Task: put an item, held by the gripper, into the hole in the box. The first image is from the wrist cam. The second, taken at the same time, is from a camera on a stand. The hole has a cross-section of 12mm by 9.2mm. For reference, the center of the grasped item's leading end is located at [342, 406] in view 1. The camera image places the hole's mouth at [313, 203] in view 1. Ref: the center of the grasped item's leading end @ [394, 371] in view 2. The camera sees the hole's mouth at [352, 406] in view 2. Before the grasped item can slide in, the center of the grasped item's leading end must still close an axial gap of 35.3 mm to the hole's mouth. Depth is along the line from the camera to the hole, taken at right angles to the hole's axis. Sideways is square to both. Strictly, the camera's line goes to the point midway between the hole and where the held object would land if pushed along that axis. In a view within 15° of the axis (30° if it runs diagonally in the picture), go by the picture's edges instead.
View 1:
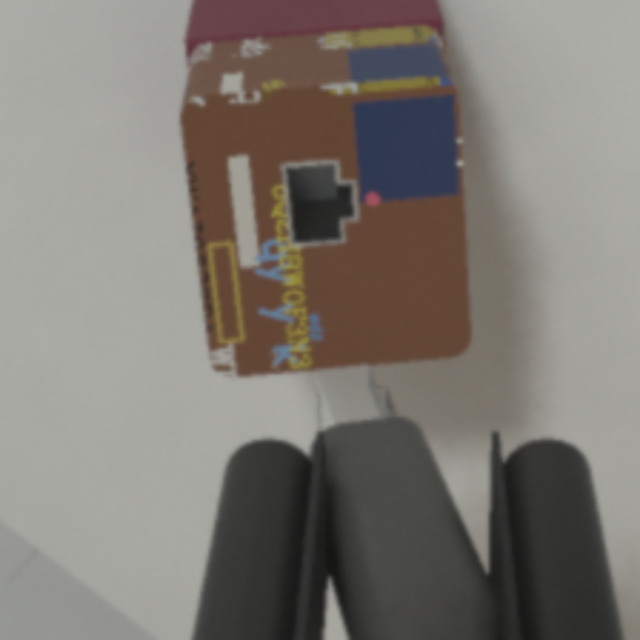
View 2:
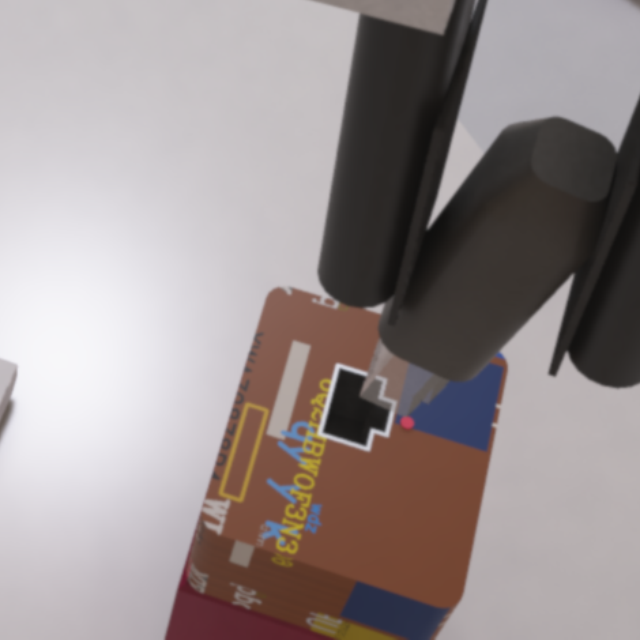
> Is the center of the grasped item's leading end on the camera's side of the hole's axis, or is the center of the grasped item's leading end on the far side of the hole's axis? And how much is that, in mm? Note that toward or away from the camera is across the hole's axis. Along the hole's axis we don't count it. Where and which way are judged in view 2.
12.2 mm to the camera's side
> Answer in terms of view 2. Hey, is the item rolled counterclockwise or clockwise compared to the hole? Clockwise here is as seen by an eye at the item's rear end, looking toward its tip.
clockwise
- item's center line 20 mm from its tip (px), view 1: [375, 496]
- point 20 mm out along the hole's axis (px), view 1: [316, 265]
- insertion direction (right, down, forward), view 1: [-0.07, -0.36, 0.93]
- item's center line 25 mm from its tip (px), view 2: [466, 286]
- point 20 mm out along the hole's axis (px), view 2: [377, 344]
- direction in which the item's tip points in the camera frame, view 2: [-0.15, 0.53, 0.84]
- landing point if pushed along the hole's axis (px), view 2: [347, 481]
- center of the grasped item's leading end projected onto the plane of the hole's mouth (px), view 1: [334, 280]
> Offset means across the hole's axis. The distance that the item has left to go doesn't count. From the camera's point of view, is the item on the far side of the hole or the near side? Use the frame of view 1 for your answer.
The far side
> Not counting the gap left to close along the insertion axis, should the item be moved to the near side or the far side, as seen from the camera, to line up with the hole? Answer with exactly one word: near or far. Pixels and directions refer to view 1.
near
